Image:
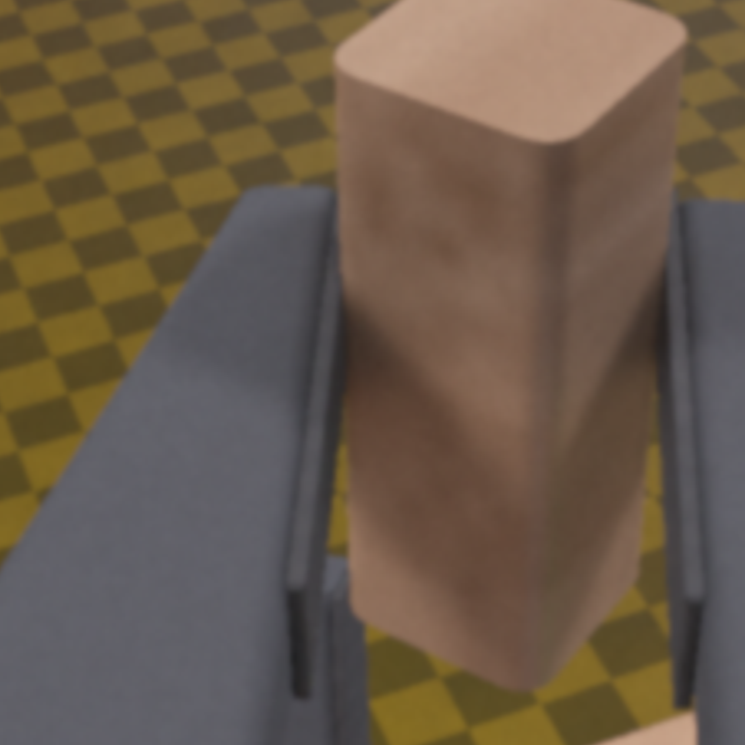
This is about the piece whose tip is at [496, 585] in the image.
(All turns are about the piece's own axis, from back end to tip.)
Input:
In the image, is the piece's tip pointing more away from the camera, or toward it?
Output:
away
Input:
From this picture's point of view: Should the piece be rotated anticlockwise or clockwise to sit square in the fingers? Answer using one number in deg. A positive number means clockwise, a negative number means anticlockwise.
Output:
-31
